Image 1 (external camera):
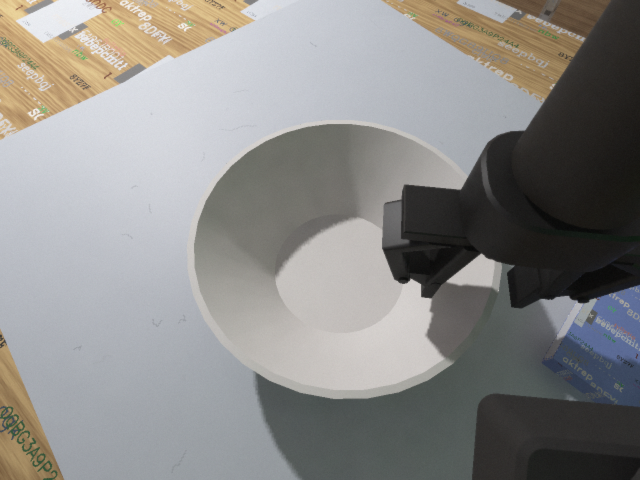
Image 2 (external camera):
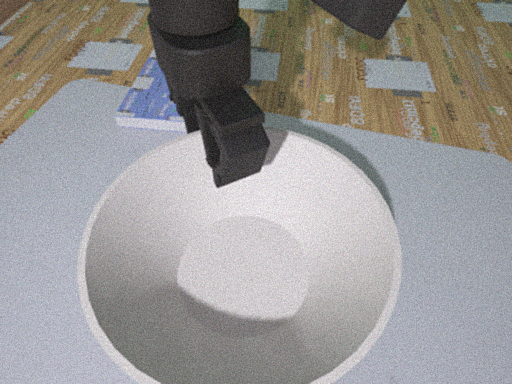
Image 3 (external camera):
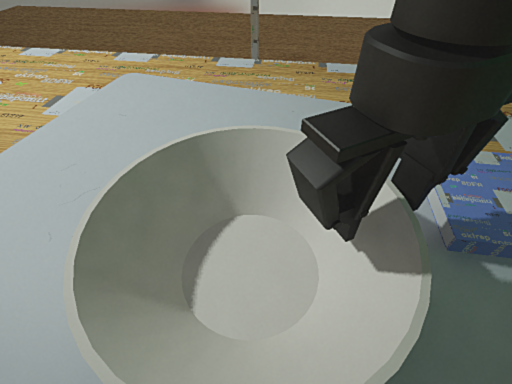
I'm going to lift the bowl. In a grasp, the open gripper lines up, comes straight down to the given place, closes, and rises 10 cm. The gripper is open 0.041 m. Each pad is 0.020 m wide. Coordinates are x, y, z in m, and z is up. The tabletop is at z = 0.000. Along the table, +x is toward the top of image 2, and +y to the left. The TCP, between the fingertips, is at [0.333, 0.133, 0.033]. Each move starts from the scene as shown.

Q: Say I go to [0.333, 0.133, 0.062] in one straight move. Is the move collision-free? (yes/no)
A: yes

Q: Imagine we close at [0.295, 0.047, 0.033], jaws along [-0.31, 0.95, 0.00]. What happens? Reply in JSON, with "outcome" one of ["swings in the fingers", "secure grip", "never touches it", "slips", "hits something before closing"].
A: {"outcome": "swings in the fingers"}

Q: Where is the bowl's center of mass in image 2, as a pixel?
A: [242, 255]
